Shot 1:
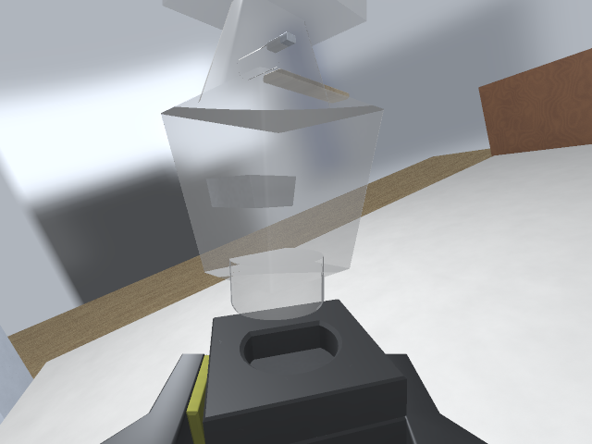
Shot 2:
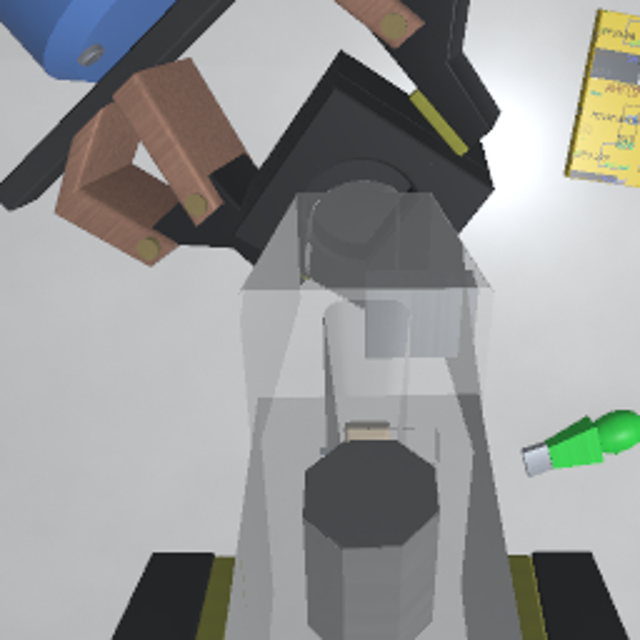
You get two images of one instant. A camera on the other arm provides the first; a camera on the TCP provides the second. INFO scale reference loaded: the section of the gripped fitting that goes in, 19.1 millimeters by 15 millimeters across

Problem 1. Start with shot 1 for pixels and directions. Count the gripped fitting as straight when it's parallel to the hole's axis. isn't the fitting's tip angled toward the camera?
yes
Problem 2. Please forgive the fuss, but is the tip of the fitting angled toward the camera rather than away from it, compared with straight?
Yes
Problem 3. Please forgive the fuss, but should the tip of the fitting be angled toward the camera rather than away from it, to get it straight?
No
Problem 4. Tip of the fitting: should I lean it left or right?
Right.
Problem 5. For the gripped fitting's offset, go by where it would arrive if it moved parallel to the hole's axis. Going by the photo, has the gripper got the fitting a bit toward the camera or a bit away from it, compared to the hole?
A bit toward the camera, 1.1 mm.
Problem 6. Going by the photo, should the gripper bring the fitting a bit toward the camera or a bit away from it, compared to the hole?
A bit away from the camera, 1.1 mm.
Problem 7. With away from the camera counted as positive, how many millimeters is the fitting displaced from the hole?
-1.1 mm
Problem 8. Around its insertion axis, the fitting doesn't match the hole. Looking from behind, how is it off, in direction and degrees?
Counter-clockwise by 33°
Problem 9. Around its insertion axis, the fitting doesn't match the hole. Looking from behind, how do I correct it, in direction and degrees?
Clockwise by 33°
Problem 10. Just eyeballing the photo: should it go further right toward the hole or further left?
It should go further right.
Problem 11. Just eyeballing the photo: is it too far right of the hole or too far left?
It's too far left.
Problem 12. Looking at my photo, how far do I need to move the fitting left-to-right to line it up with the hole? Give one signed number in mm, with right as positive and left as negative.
+2.1 mm
